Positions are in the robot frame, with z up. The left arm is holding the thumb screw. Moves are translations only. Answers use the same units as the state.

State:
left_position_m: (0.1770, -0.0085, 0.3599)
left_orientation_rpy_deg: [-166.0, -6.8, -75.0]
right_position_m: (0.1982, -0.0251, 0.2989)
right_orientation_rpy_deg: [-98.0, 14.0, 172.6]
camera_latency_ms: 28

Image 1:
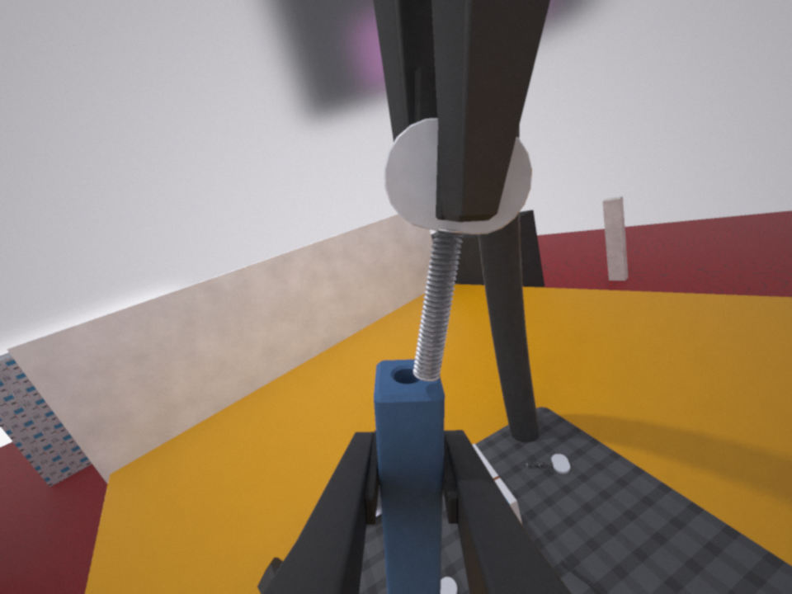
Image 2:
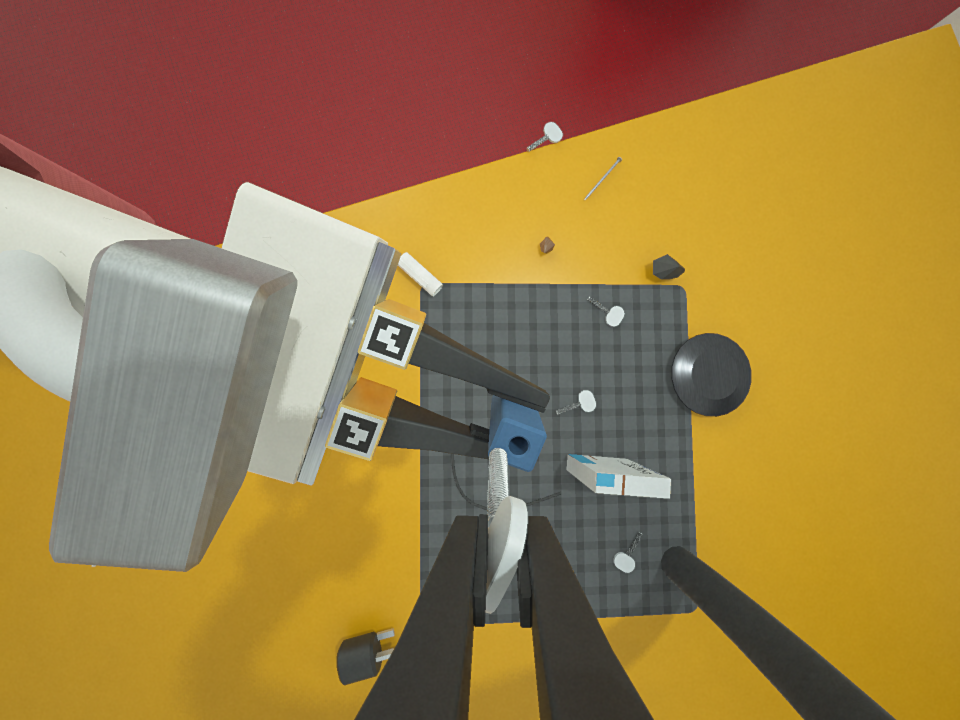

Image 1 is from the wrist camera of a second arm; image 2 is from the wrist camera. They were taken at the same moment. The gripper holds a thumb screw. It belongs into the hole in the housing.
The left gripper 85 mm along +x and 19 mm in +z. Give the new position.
(0.2620, -0.0085, 0.3789)
